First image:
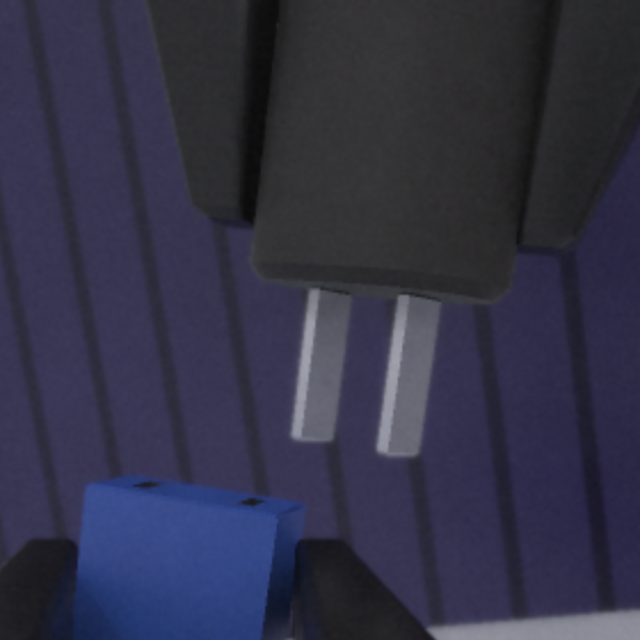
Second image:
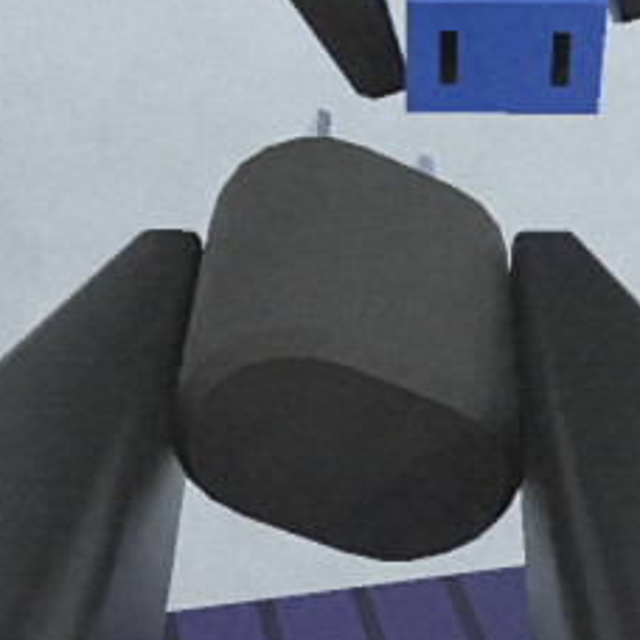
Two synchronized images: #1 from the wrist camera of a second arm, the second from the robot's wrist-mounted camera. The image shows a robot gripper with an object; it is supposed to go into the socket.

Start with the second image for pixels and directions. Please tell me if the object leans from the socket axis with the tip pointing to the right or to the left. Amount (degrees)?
1° left
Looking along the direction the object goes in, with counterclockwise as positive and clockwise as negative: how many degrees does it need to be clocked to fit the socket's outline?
27°
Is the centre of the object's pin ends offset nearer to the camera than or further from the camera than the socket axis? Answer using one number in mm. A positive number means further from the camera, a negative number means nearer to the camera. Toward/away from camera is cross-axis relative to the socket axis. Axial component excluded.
8
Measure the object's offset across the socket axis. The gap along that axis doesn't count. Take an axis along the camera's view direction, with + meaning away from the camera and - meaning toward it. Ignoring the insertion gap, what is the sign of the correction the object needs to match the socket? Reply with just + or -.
-
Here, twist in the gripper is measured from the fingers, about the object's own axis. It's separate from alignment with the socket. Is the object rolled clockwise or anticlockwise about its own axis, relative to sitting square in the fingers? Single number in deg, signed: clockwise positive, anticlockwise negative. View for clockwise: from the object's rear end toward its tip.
27
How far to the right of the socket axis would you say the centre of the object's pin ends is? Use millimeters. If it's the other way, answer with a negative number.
-16
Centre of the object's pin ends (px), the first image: (353, 447)
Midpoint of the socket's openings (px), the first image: (199, 493)
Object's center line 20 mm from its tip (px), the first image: (377, 273)
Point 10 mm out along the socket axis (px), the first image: (210, 406)
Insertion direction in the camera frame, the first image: [-0.13, 0.97, 0.22]
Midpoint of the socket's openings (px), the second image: (504, 59)
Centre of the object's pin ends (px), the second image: (364, 153)
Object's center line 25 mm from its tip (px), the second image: (357, 281)
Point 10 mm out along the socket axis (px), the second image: (507, 101)
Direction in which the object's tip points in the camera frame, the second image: [0.02, -0.60, 0.80]
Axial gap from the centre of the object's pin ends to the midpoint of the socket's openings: 7 mm
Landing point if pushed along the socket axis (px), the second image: (367, 122)
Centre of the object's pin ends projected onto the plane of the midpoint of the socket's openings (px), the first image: (344, 508)
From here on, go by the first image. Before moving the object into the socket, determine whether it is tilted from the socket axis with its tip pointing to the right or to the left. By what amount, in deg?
1° right
